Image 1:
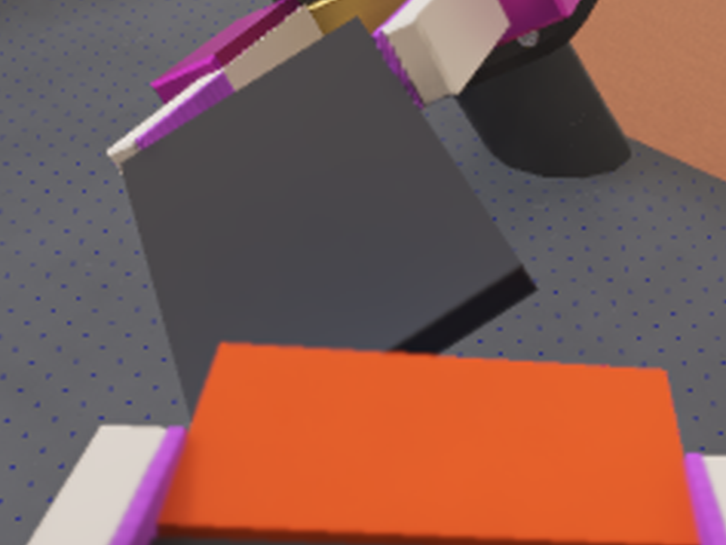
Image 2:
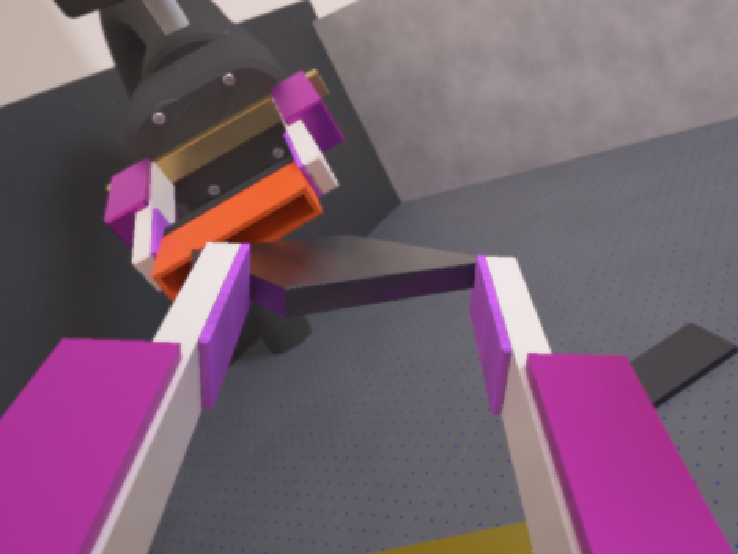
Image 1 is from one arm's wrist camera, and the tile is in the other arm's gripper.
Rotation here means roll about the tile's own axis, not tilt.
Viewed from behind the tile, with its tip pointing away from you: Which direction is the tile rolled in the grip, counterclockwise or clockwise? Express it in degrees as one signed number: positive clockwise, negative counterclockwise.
-6

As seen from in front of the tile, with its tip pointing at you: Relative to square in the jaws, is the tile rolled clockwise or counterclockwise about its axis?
Clockwise

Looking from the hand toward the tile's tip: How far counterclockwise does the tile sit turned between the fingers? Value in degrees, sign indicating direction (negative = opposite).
6

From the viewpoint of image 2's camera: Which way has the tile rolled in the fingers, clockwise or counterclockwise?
Counterclockwise
